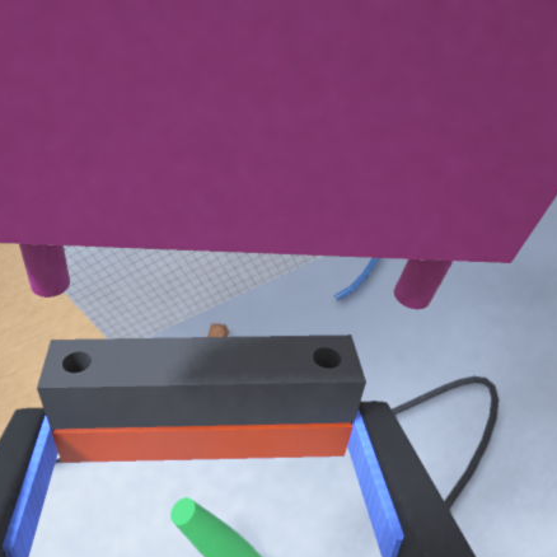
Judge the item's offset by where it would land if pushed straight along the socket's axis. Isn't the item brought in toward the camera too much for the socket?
Yes
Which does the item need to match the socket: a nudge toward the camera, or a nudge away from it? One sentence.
It needs a nudge away from the camera.
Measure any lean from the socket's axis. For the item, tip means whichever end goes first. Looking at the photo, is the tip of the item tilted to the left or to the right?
To the left.
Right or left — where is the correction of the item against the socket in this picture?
Left
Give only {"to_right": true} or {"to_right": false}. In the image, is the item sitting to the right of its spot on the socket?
{"to_right": true}
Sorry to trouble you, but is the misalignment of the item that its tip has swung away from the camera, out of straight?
Yes
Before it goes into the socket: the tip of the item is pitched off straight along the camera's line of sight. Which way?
Away from the lens
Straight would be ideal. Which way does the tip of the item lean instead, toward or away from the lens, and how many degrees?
Away from the lens, 7°
